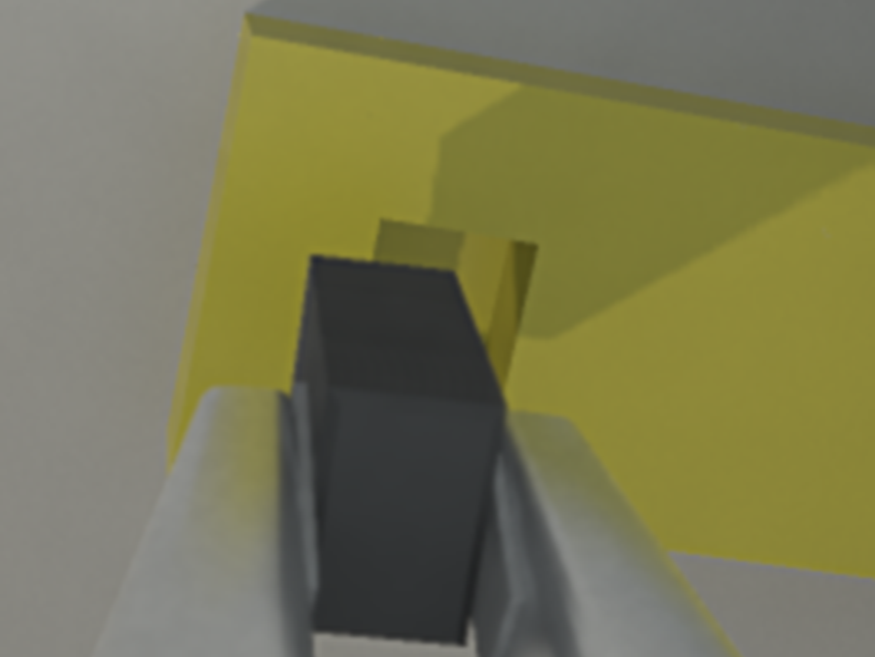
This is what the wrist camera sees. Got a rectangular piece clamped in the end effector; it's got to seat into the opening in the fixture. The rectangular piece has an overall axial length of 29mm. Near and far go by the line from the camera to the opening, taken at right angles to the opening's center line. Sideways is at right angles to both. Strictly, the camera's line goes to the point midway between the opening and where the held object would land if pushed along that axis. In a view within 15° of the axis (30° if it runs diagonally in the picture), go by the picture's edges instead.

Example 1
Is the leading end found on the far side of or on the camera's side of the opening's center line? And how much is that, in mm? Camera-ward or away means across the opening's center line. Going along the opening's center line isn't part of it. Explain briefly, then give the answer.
Leading end at (366, 360), opening at (436, 338)
Gap along the axis ≈ 9.3 mm
Pushed straight in, it lands at (352, 318)
Its miss has a component of 49.5 px towards the camera
Scale that way ≈ 11.78 px/mm
Offset = 49.5 / 11.78 = 4.2 mm
Answer: 4.2 mm to the camera's side
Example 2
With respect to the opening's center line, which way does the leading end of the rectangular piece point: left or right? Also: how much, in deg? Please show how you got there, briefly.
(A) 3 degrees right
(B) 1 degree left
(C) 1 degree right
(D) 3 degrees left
Leading end at (366, 360)
20 mm back along its center line: (388, 467)
If it were straight, that would be at (403, 470)
The difference has a component of 13.5 px left
At about 15.71 px/mm, that's 13.5 / 15.71 = 0.9 mm
Its back end leans asin(0.9 / 20) = 3° that way, so its leading end points right
Answer: A
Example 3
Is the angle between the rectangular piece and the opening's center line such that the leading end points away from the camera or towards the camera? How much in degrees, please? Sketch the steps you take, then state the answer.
If it were straight, the rectangular piece would be seen about 22° from end-on
It's seen about 20° from end-on
Its back end leans 22 - 20 = 2° towards the camera, so its leading end points away from the camera
Answer: 2 degrees away
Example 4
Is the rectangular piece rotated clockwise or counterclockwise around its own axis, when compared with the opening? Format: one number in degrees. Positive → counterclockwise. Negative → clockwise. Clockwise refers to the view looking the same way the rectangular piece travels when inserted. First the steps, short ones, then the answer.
Across its leading end, its midline runs from (306, 353) to (426, 366)
Matched to the opening, that would run from (306, 350) to (425, 369)
So it's rolled about 3° counterclockwise
Answer: 3
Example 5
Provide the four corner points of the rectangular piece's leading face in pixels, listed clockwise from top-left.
(319, 262), (440, 276), (412, 454), (293, 442)
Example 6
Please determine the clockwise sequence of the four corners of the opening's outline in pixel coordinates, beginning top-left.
(380, 218), (539, 244), (490, 452), (335, 431)
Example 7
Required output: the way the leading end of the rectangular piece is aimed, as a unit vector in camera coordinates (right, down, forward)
[-0.08, -0.27, 0.96]
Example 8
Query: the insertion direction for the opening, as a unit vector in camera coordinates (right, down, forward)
[-0.13, -0.28, 0.95]
